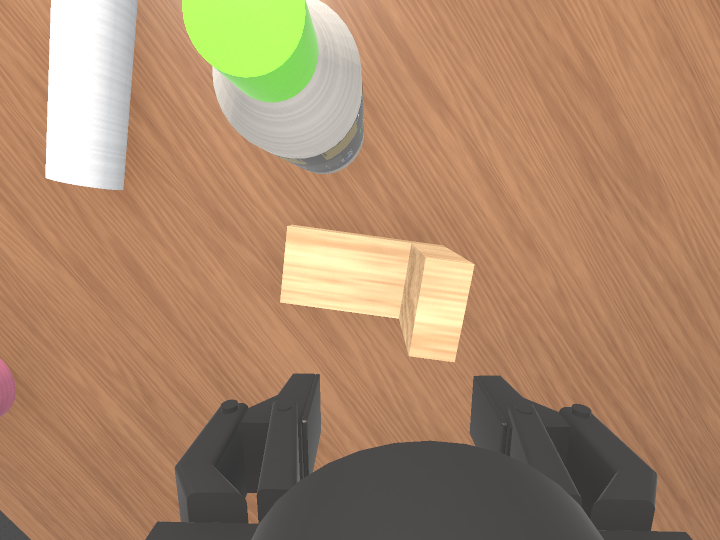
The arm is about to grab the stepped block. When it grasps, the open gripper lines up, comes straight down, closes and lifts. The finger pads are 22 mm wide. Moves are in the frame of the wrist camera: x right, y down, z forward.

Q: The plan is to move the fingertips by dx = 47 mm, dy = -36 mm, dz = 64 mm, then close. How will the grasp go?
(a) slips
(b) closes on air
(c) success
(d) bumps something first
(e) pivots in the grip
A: d
